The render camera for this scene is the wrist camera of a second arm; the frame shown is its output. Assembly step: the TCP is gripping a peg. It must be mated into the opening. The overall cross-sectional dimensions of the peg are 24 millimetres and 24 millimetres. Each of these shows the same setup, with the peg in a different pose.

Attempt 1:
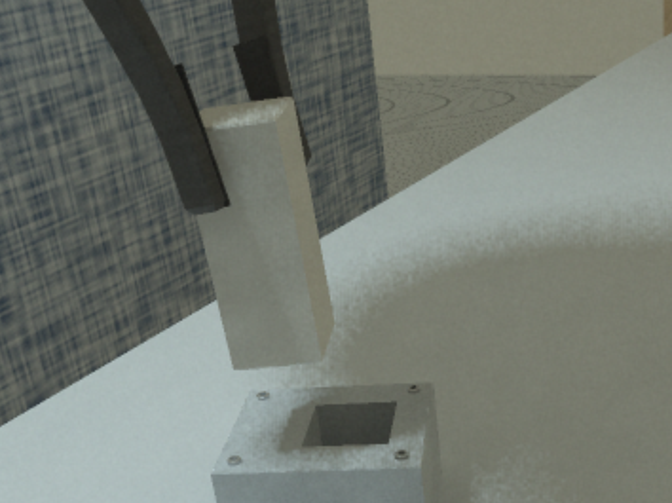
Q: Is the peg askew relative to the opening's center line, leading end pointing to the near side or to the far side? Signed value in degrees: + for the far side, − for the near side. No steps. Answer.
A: -0.3
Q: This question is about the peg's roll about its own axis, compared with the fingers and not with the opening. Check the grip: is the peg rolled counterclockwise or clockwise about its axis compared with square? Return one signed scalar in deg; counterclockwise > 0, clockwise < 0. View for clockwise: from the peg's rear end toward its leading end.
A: +25.3
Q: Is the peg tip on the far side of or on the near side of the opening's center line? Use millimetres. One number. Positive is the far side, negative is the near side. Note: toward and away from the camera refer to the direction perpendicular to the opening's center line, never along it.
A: -3.3
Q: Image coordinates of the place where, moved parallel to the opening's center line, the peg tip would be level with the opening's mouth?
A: (300, 436)
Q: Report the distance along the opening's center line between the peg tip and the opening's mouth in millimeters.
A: 27.8 mm

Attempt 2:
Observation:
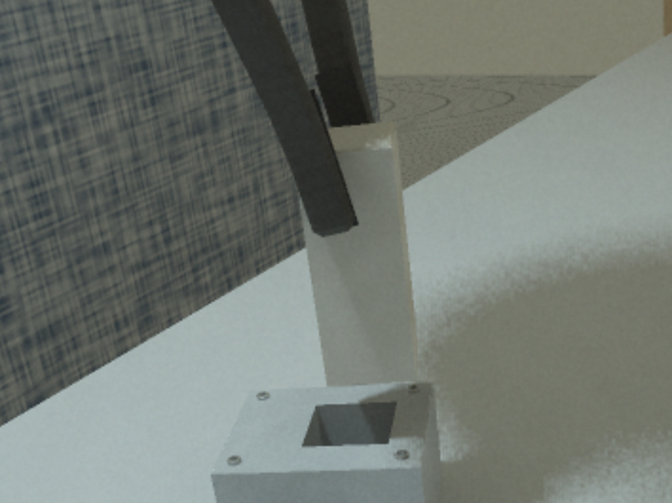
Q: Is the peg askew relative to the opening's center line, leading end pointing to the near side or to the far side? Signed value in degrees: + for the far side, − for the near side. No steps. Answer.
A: +0.6
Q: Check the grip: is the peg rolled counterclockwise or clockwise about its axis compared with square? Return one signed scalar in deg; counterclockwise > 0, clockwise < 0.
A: +13.8
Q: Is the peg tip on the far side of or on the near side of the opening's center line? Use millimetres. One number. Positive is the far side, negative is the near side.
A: -1.8
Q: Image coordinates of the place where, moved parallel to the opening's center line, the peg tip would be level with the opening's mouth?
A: (381, 422)
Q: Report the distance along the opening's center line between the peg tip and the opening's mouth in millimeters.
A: 18.2 mm
